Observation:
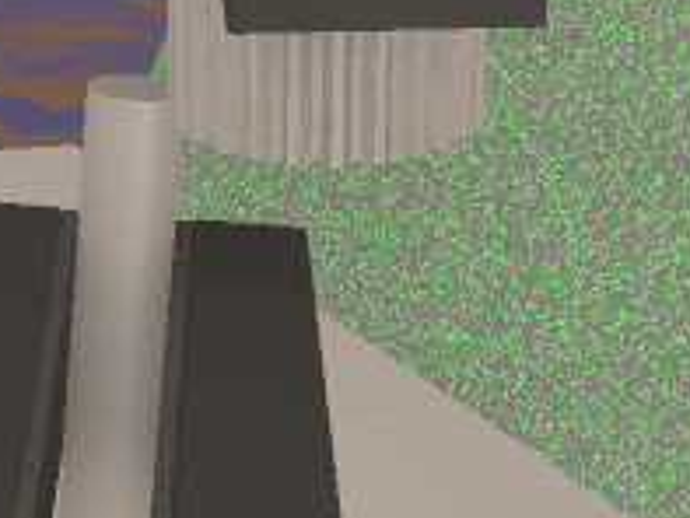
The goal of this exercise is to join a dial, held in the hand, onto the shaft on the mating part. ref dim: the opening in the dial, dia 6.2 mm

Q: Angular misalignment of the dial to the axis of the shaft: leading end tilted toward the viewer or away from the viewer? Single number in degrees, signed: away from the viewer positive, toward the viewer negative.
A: 3

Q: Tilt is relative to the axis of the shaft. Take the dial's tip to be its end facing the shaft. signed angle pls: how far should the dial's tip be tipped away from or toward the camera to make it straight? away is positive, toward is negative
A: -3°

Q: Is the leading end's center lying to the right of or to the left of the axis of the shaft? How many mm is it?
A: Right, 10.9 mm

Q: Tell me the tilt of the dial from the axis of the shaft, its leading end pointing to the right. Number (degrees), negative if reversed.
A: 5

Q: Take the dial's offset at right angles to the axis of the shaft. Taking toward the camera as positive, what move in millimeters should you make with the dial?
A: -6.0 mm
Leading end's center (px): (325,113)
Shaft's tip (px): (137,87)
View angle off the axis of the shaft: 75 degrees
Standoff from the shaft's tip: 1.0 mm
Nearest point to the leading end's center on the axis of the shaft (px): (138,70)
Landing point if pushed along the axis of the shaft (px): (323,130)
